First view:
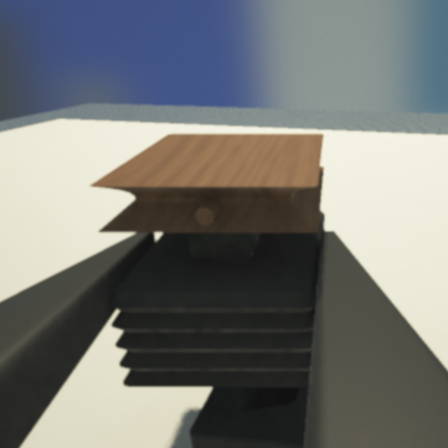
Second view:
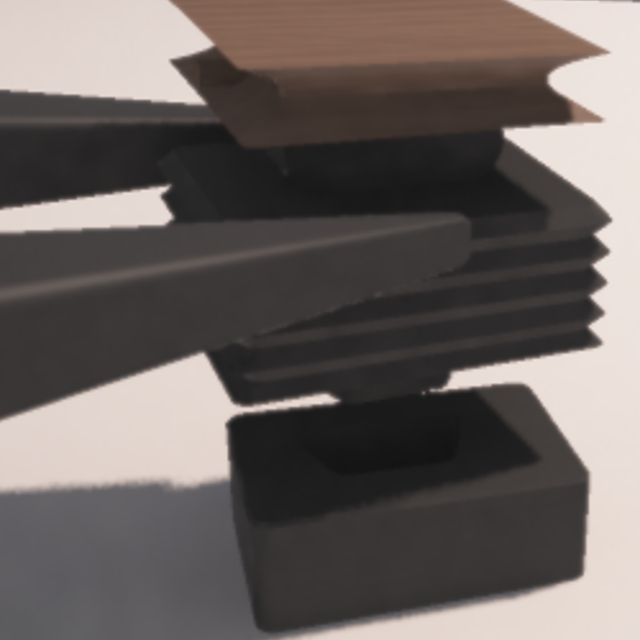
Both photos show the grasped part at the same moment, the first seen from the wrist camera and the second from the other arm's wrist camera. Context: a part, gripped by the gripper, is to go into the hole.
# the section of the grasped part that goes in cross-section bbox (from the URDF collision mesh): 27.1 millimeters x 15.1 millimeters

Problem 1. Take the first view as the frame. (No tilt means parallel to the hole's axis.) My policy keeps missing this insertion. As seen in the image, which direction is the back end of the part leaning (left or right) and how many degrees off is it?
Right, 2 degrees
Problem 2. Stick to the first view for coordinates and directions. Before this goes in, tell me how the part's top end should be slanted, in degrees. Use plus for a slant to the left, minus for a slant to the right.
+2°
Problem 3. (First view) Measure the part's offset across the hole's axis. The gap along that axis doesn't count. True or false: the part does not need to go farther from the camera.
True
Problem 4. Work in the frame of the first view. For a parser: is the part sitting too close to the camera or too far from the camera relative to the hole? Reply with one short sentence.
It is too far from the camera.
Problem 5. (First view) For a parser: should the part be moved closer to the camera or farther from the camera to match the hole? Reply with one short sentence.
It should be moved closer to the camera.
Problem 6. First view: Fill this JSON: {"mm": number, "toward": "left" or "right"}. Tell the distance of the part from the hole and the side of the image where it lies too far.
{"mm": 8, "toward": "left"}
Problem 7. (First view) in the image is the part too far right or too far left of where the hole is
too far left
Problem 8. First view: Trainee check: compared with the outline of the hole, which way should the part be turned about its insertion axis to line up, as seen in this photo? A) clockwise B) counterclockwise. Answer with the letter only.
A
